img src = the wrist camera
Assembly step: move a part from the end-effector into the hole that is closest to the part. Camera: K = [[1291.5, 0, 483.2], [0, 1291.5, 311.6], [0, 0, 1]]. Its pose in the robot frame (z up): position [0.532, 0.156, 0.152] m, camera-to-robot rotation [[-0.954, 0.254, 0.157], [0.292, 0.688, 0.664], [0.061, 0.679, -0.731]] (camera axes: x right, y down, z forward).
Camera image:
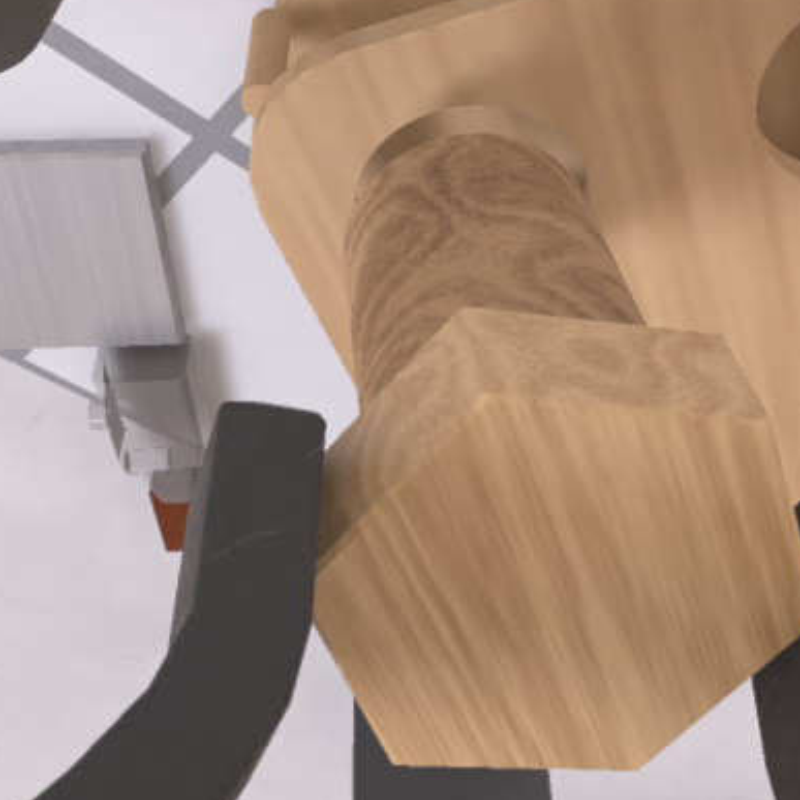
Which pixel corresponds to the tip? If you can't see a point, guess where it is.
(467, 242)

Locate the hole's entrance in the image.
(473, 204)

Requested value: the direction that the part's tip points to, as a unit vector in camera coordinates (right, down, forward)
[-0.14, -0.51, 0.85]

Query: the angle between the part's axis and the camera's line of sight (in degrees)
29°

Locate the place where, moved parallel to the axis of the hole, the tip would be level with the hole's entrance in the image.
(462, 180)

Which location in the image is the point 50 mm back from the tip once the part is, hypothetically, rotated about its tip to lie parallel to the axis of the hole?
(497, 613)

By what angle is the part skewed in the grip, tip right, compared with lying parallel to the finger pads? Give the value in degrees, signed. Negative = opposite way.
-1

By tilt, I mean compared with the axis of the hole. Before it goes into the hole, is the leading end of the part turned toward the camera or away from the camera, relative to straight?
away

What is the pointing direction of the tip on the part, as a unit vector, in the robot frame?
[0.14, 0.17, -0.98]

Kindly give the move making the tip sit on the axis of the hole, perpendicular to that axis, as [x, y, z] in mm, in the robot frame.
[-0.1, 4.0, 0.0]

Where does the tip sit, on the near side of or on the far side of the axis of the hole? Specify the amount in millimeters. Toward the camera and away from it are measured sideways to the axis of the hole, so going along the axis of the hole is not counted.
near side, 3.9 mm

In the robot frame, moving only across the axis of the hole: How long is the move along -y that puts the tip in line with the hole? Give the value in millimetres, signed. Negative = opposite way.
-4.0
